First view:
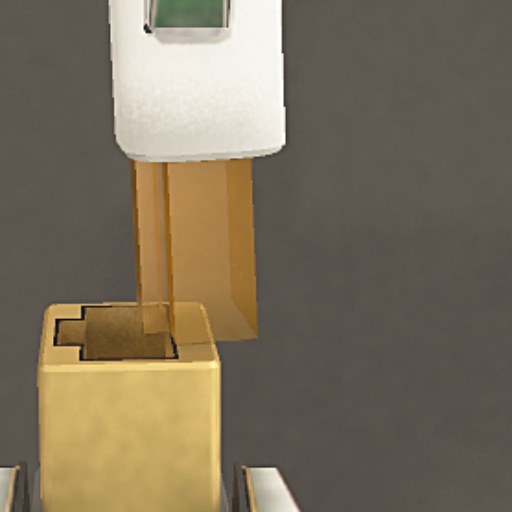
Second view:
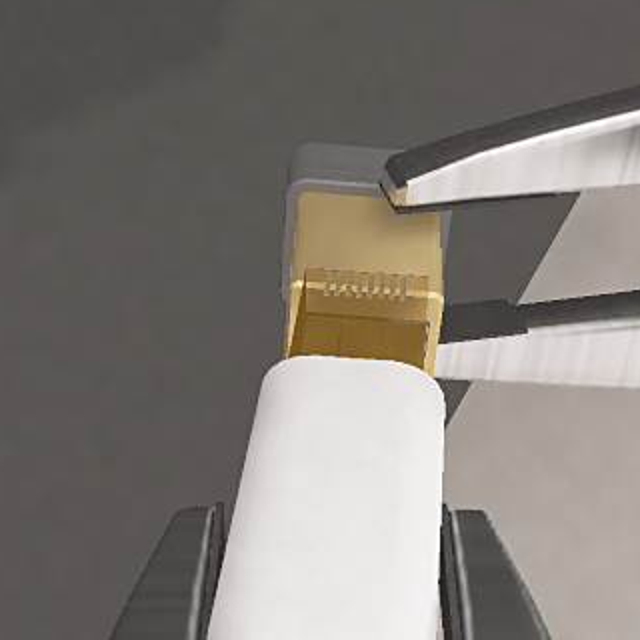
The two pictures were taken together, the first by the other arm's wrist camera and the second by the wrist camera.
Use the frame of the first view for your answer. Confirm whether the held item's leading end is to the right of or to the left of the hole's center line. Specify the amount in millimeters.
Right, 6.6 mm
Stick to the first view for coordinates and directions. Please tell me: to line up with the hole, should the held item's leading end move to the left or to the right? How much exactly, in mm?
Left, 6.6 mm
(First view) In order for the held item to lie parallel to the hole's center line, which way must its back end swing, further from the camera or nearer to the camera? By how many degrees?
Nearer, 3°
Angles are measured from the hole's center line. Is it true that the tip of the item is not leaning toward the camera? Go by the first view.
No
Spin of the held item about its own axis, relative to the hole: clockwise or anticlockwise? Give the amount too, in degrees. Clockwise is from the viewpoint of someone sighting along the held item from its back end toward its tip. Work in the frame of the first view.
Anticlockwise, 4°
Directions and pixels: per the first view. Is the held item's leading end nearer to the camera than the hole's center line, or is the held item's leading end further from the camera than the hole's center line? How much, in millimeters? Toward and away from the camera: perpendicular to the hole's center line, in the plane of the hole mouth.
Further, 0.3 mm
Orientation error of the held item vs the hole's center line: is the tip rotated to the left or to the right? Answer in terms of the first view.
Right
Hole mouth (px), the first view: (127, 331)
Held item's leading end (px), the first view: (205, 323)
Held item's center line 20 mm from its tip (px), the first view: (195, 87)
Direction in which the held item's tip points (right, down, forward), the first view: [0.05, 0.99, 0.10]
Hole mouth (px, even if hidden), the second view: (360, 347)
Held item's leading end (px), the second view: (367, 298)
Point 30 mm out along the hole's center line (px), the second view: (352, 604)
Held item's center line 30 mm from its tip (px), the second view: (334, 557)
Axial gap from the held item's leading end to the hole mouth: 0.6 mm
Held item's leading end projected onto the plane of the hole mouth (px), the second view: (367, 294)
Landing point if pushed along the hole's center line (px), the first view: (205, 329)
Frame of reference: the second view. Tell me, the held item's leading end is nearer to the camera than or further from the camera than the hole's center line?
Nearer
